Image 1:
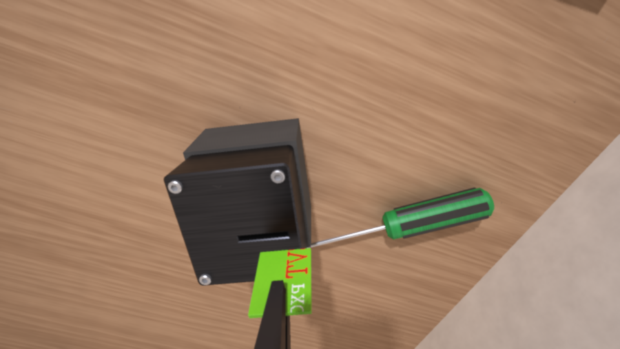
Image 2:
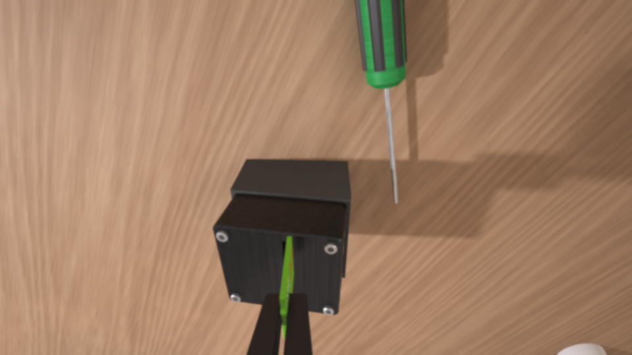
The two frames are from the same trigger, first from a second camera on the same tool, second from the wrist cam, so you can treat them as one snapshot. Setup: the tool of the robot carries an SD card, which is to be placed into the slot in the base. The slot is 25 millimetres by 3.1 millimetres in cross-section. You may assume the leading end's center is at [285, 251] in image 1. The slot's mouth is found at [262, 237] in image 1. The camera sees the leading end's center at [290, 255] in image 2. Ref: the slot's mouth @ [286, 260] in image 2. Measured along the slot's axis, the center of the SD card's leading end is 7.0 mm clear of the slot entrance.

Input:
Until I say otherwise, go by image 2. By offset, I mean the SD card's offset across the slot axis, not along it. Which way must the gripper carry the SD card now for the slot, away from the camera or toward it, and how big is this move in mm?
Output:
Away from the camera, 12.2 mm.

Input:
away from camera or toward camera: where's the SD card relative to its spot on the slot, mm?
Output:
toward camera, 12.2 mm

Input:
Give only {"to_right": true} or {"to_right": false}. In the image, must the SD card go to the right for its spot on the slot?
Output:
{"to_right": false}

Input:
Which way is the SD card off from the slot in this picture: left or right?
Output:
right

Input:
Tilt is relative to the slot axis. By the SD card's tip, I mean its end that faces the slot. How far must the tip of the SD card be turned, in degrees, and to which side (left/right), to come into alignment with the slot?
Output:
8 degrees, right
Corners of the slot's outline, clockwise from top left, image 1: [237, 236], [287, 232], [288, 237], [238, 241]
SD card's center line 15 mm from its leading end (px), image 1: [283, 277]
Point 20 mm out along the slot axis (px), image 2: [275, 293]
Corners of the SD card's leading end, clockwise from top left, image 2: [287, 236], [291, 236], [293, 273], [289, 273]
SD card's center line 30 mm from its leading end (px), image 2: [284, 314]
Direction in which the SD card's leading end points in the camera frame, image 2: [0.00, -0.52, 0.86]
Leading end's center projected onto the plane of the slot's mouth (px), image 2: [293, 244]
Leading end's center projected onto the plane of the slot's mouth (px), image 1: [287, 242]

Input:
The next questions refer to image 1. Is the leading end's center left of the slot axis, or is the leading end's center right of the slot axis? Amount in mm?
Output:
Right, 12.2 mm
